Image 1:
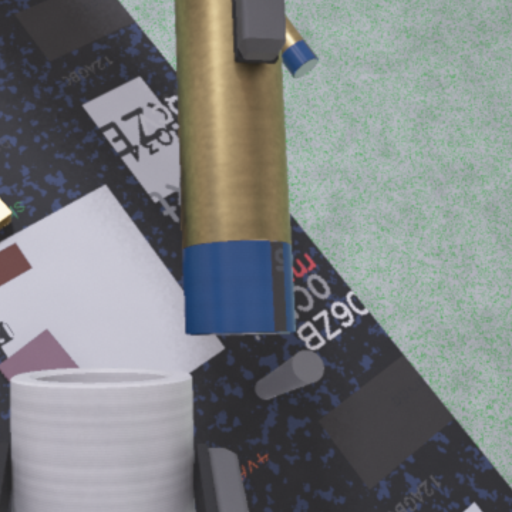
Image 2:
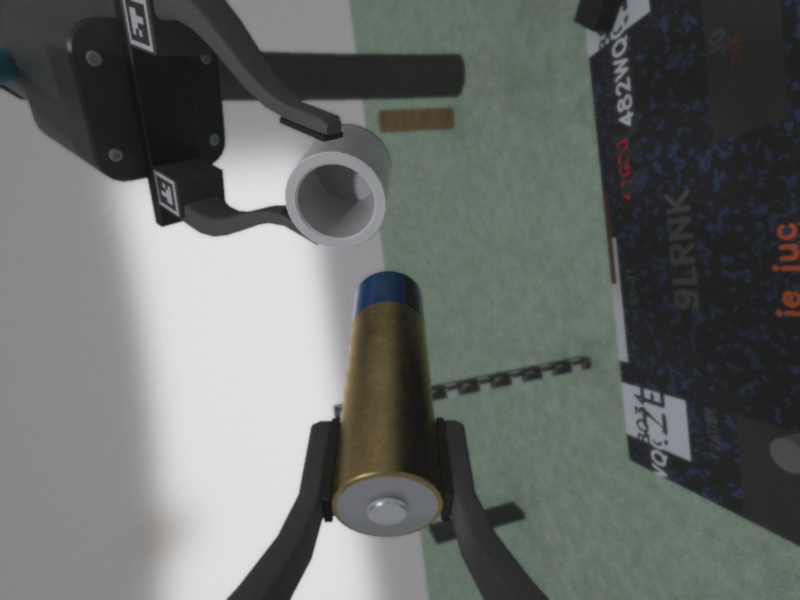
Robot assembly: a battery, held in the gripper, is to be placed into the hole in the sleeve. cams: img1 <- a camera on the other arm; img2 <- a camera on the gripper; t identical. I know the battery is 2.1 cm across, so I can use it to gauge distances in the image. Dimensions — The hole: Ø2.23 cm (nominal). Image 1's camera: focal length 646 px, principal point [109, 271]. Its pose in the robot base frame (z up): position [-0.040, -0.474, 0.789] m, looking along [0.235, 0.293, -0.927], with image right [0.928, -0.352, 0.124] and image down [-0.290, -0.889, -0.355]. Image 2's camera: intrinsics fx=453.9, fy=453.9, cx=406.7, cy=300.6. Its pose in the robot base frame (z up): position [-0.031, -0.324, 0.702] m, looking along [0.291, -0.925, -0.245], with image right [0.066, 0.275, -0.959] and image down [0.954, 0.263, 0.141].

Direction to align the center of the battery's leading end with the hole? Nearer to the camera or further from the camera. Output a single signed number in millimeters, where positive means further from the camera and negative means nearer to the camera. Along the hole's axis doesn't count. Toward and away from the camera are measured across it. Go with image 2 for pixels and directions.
-25
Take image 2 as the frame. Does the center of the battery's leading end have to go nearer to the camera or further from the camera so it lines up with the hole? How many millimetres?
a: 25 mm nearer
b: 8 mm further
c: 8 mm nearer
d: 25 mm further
a
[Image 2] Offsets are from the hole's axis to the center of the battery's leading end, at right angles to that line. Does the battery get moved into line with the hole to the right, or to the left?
left
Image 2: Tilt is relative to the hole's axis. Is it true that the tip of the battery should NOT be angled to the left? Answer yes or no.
yes
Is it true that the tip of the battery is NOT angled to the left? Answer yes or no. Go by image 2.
no
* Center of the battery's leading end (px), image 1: [239, 334]
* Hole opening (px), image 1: [101, 374]
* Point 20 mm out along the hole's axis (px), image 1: [99, 253]
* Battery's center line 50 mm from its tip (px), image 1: [229, 85]
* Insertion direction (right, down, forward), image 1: [0.02, 1.00, -0.06]
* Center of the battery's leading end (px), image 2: [388, 299]
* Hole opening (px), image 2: [335, 203]
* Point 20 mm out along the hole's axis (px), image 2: [324, 233]
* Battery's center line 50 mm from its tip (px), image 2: [388, 423]
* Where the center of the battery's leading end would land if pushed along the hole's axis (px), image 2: [389, 289]
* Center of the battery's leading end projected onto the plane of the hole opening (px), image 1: [240, 362]
